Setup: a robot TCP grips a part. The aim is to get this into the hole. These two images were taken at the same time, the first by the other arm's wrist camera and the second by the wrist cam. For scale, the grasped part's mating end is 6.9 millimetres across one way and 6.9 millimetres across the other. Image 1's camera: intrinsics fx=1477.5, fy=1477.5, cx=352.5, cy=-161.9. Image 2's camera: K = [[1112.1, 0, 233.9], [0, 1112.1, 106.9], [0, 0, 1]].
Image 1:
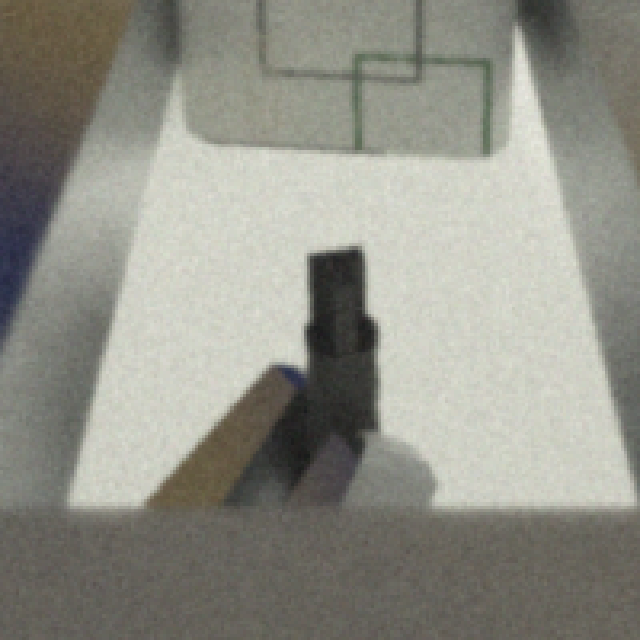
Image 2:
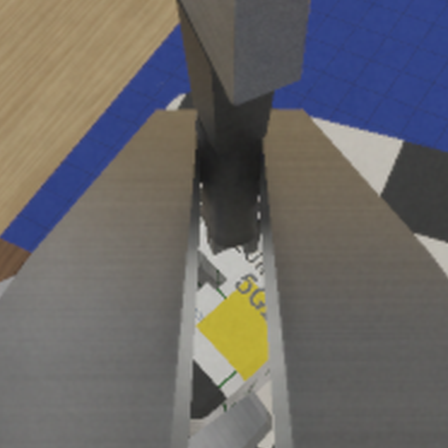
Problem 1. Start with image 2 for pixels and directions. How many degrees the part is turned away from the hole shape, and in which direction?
19° clockwise
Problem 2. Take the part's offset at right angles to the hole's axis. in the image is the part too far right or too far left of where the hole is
too far right
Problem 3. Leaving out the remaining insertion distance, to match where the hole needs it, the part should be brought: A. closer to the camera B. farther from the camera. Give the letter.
B
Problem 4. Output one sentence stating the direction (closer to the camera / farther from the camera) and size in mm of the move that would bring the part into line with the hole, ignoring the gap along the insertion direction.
Move it 4 mm farther from the camera.
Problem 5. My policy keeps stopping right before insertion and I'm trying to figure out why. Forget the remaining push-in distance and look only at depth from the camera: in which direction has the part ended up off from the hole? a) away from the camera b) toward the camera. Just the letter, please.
b
